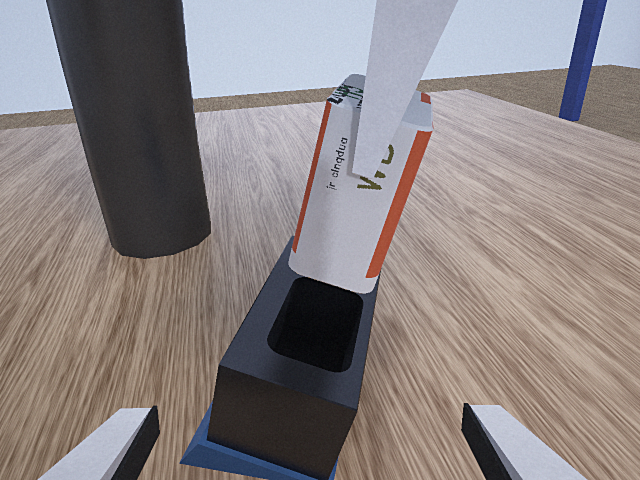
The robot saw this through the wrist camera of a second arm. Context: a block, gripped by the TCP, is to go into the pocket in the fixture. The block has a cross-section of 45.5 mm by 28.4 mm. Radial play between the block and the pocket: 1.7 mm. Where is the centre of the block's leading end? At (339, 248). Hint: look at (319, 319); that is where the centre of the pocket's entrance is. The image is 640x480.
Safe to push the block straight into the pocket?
Yes. It's lined up and straight, so push it straight in.

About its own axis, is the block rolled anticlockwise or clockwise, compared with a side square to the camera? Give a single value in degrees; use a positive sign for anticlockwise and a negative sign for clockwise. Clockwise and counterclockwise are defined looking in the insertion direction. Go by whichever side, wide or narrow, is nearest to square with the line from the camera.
-1.1

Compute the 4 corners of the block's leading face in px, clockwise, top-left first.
(317, 211), (381, 231), (368, 296), (287, 270)

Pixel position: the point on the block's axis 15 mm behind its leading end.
(351, 212)

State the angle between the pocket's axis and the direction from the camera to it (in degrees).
49.5

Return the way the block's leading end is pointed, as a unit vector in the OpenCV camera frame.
[-0.23, 0.83, 0.52]

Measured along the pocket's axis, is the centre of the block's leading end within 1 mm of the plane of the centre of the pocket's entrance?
No

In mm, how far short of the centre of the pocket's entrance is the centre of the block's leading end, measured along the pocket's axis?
34 mm

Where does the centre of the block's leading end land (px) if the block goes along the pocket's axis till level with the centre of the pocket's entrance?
(318, 320)

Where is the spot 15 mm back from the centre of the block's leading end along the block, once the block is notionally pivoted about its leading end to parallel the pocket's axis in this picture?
(351, 212)
